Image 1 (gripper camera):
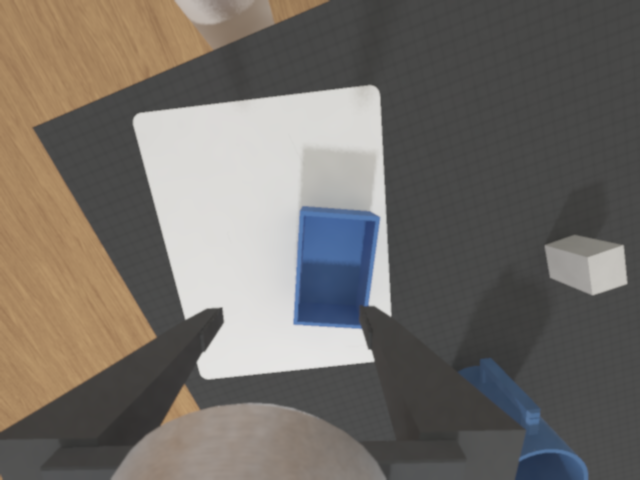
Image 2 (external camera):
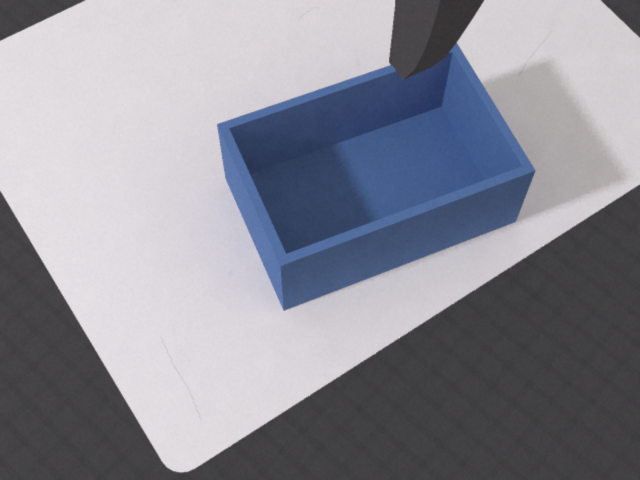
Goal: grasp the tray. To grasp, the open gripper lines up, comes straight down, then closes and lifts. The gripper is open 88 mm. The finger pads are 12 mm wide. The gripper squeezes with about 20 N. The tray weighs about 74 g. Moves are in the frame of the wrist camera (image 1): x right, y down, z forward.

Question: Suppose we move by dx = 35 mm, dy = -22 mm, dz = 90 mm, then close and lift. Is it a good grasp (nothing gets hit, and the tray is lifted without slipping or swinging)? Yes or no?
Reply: Yes

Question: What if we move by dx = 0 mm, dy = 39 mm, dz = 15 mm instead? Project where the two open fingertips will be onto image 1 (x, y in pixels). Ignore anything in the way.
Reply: (232, 362) and (355, 360)

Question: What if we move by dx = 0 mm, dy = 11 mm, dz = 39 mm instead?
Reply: (242, 313) and (351, 311)
